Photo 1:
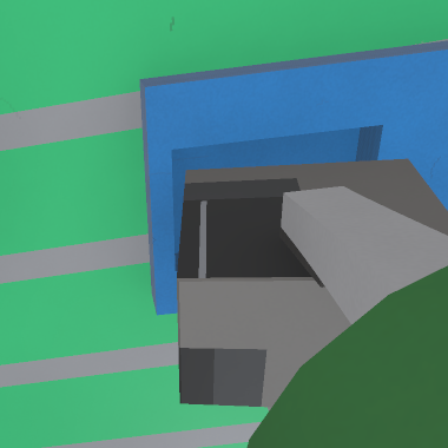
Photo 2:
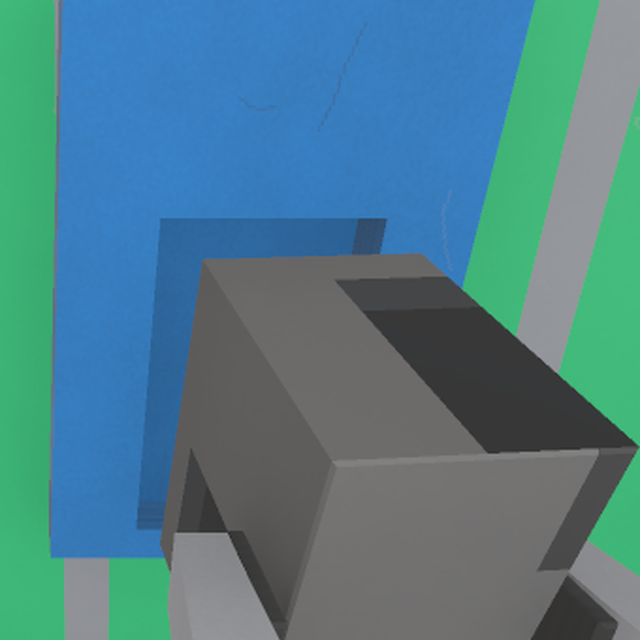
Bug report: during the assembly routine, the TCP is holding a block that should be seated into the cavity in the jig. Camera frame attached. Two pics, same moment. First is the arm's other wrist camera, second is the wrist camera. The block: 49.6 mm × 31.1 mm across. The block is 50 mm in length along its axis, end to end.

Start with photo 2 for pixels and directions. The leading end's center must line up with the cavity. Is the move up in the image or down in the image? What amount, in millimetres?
0.0 mm
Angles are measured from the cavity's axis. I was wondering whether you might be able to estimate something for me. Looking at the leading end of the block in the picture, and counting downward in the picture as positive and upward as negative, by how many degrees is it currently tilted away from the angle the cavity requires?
-10.9°
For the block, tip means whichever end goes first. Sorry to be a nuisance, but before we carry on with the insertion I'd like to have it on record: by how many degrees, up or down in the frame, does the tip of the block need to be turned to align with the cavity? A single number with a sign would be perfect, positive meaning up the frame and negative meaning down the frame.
-10.9°
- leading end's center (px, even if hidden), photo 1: (285, 223)
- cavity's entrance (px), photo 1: (271, 203)
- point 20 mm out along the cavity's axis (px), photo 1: (296, 230)
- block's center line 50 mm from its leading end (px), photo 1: (315, 348)
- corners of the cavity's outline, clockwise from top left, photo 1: (171, 149), (383, 124), (362, 251), (175, 271)
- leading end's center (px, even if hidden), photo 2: (275, 413)
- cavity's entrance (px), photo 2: (249, 388)
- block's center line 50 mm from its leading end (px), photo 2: (408, 636)
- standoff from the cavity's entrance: 12.4 mm
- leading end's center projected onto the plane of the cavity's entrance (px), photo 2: (256, 388)
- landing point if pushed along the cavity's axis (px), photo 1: (271, 207)
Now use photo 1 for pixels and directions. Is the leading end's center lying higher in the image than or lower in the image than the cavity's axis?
lower
